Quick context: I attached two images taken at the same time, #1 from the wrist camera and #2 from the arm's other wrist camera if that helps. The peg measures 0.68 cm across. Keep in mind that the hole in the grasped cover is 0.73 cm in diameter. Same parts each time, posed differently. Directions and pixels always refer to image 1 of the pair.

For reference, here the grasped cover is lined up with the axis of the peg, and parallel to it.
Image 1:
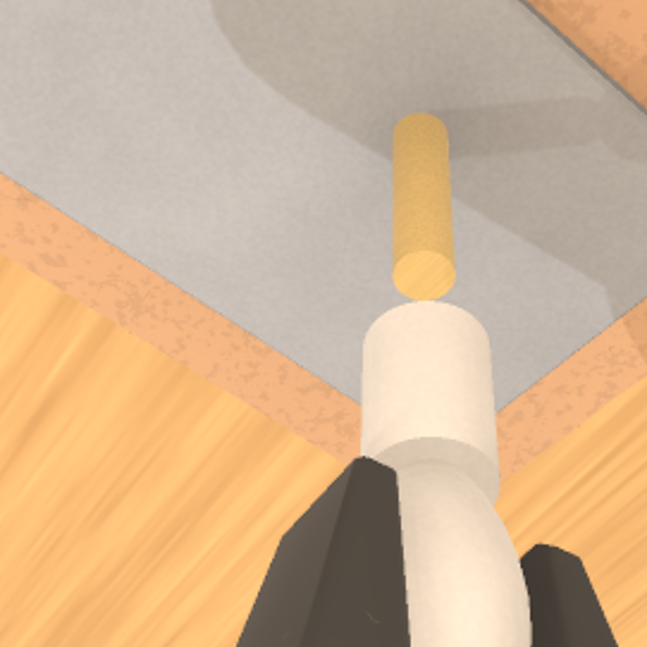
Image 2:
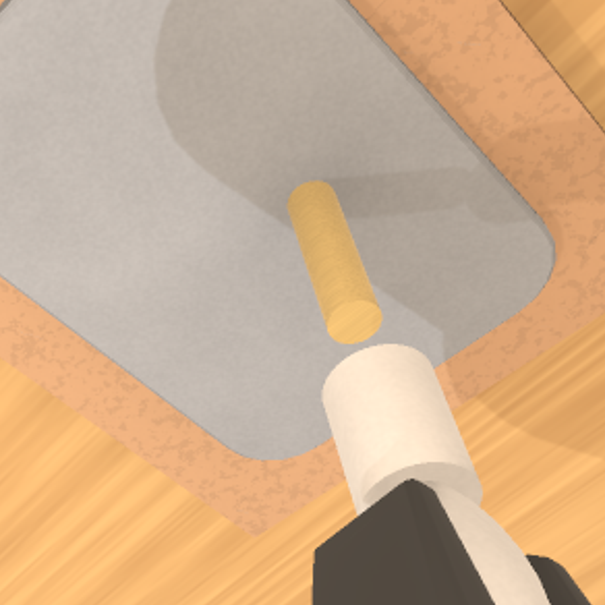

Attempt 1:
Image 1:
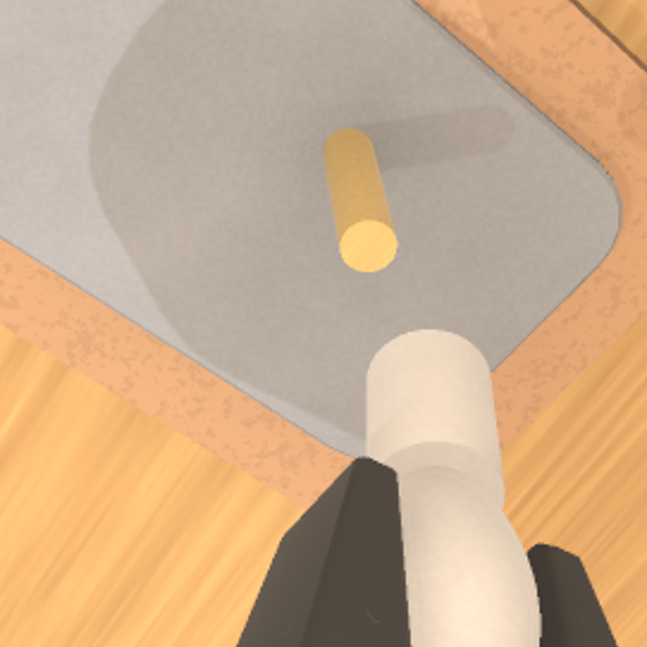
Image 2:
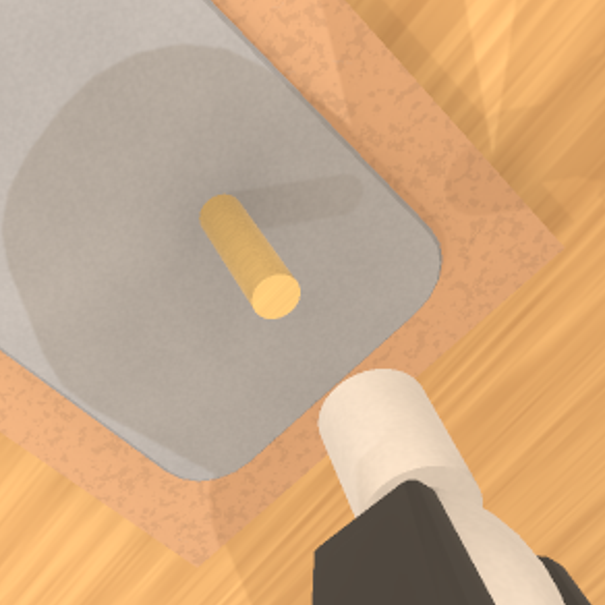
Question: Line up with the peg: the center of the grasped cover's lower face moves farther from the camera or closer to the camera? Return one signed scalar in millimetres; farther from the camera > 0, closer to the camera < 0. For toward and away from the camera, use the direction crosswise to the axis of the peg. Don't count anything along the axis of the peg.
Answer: -3
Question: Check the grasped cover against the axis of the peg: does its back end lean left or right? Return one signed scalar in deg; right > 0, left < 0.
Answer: -6
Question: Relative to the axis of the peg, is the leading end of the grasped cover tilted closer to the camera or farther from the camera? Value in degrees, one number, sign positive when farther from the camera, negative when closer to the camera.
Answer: 0
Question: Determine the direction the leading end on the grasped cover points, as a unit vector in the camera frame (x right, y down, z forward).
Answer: [-0.04, -0.61, 0.79]

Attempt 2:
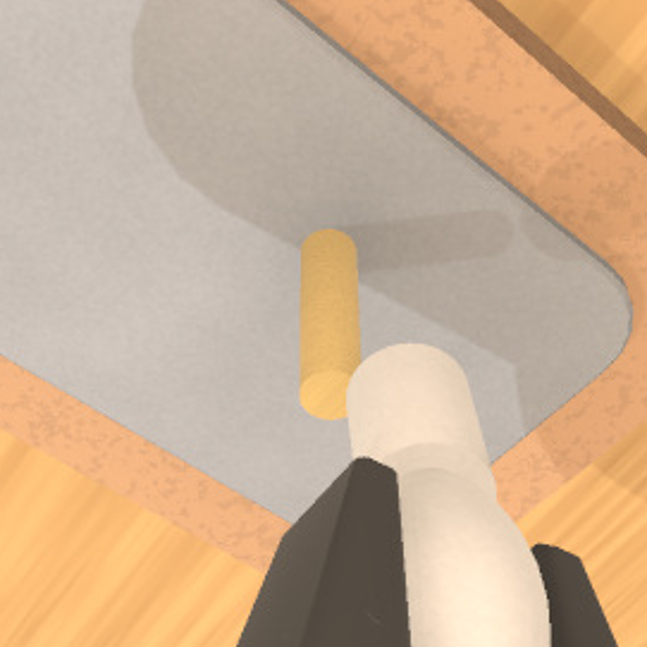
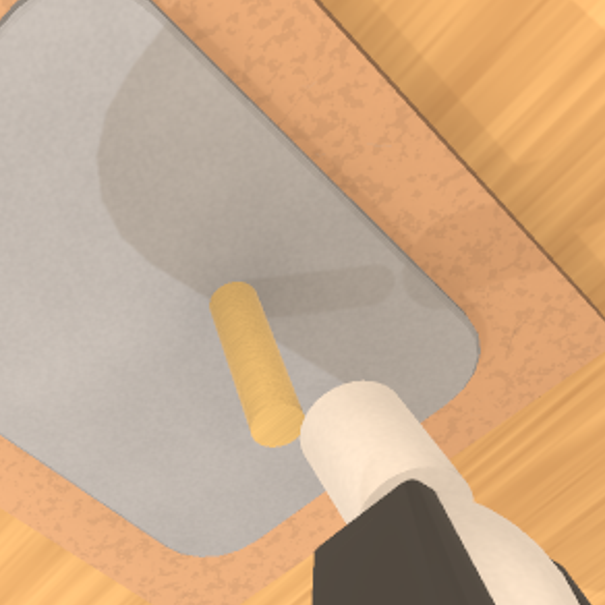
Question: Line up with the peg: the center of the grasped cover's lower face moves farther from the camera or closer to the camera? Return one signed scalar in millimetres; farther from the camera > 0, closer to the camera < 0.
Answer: 2
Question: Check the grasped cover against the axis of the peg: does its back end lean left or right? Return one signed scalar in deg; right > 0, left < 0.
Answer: 3
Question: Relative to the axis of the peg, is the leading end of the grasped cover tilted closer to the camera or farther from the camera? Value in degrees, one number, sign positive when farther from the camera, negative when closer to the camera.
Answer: 9
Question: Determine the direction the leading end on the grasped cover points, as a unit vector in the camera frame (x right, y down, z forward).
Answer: [-0.12, -0.54, 0.83]

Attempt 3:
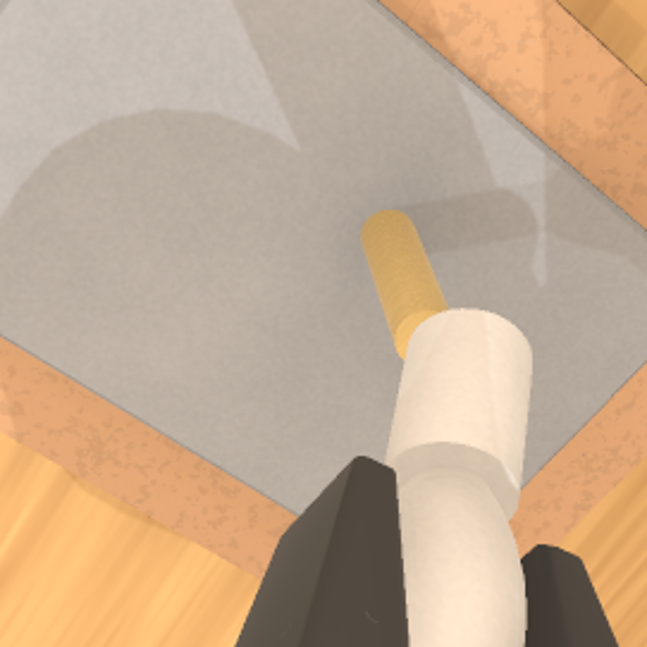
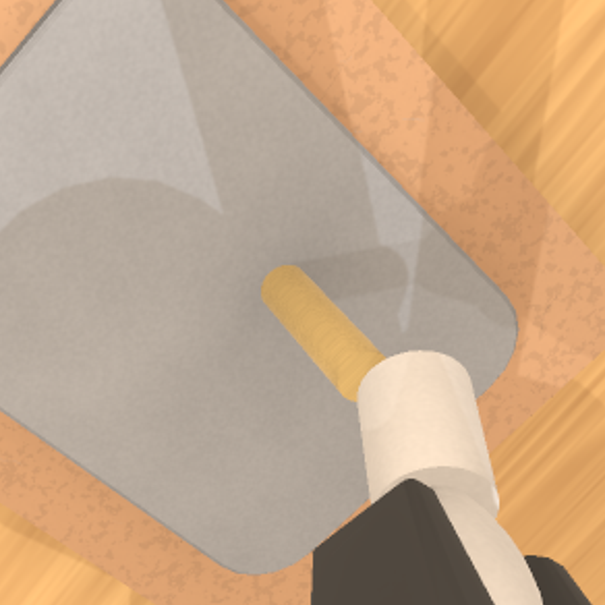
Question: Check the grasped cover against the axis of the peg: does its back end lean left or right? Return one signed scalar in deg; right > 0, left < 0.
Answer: -19
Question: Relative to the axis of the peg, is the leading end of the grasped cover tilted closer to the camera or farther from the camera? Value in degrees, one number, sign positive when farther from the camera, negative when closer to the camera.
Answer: -6
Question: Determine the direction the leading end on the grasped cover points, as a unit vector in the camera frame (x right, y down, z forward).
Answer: [0.11, -0.70, 0.70]

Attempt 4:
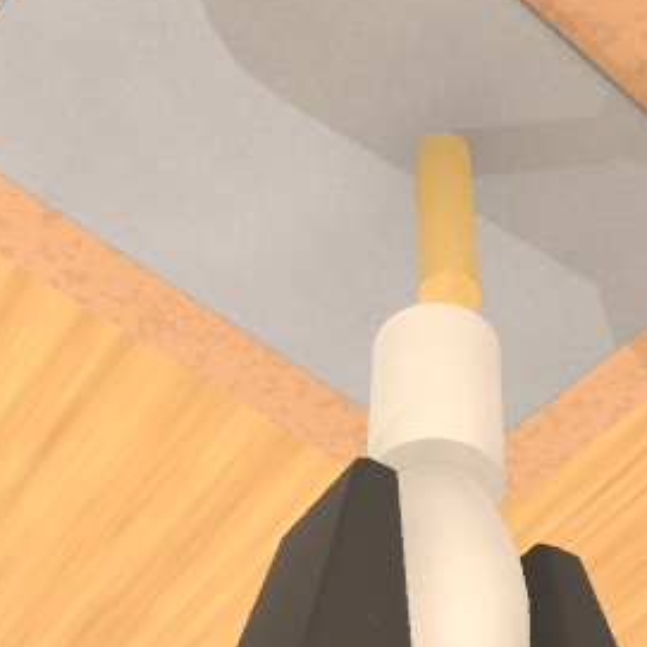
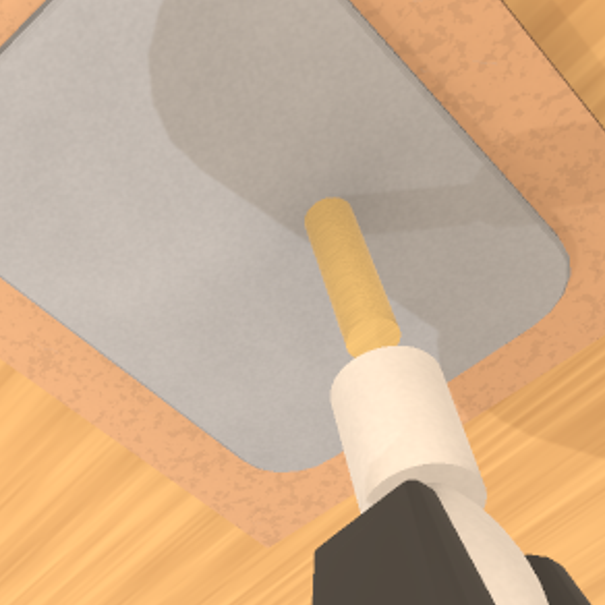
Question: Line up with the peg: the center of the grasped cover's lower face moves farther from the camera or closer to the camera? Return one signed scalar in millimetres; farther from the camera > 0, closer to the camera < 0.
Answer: 2
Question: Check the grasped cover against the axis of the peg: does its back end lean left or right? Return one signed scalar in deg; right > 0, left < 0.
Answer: -2
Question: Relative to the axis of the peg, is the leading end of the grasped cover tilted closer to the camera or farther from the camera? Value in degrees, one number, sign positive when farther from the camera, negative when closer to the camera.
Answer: 0
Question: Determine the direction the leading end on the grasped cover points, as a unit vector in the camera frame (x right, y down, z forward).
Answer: [0.00, -0.71, 0.70]

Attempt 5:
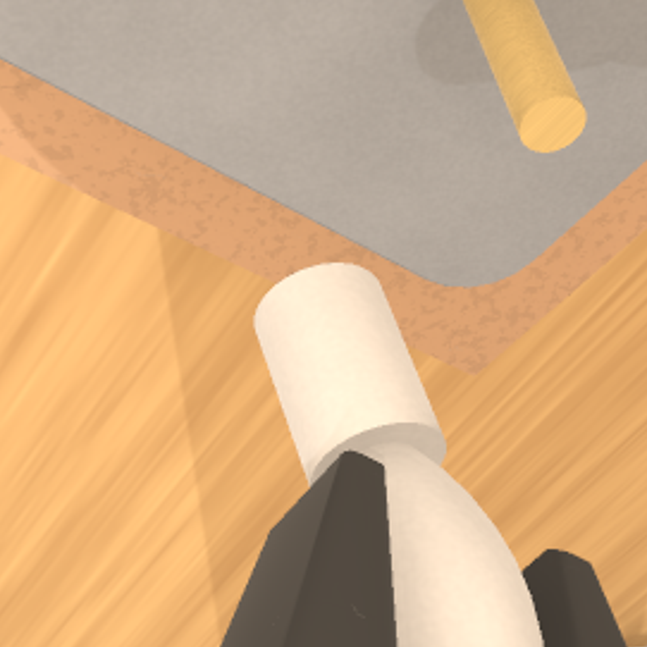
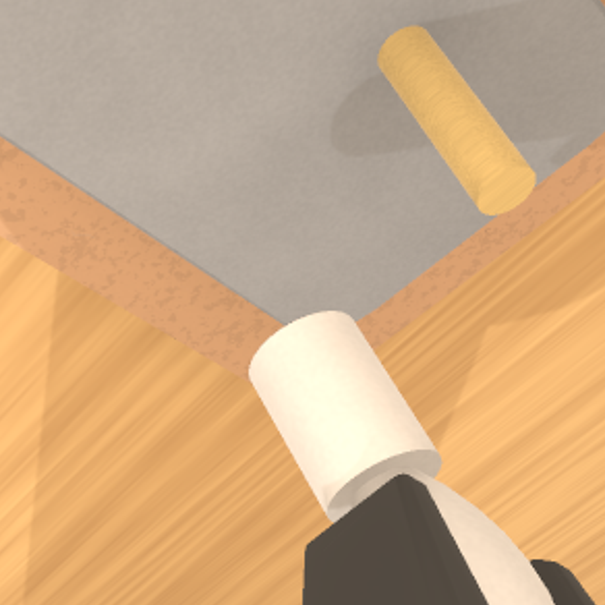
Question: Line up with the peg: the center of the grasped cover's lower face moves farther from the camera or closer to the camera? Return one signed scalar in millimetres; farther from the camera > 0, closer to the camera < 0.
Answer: -5
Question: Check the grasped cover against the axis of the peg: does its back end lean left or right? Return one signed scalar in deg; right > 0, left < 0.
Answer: 4
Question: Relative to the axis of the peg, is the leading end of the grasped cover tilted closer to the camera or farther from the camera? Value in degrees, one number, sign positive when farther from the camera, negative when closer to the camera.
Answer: -5
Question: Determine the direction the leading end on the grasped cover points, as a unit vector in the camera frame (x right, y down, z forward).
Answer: [-0.33, -0.80, 0.50]
